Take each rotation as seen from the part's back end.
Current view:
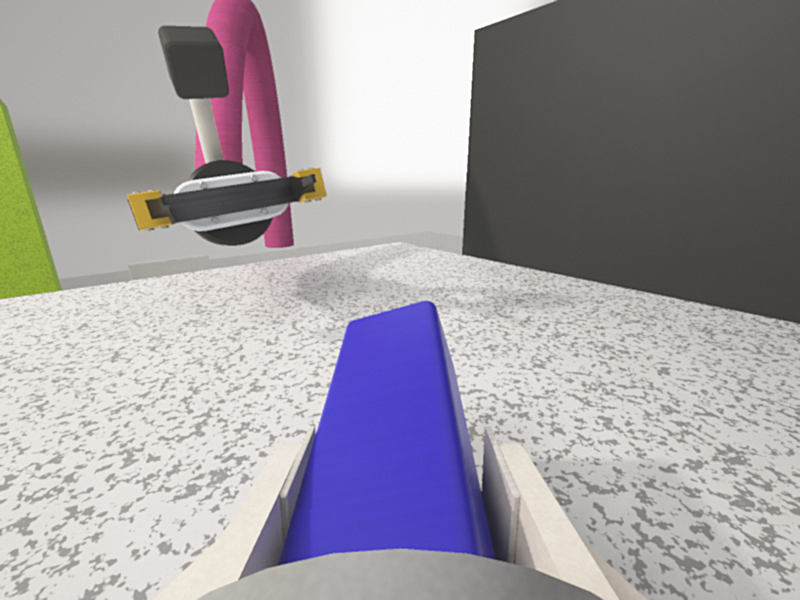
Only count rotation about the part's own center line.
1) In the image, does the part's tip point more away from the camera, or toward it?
Away
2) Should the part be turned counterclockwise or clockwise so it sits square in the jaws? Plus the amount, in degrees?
17° clockwise
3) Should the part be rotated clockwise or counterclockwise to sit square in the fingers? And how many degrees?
17° clockwise
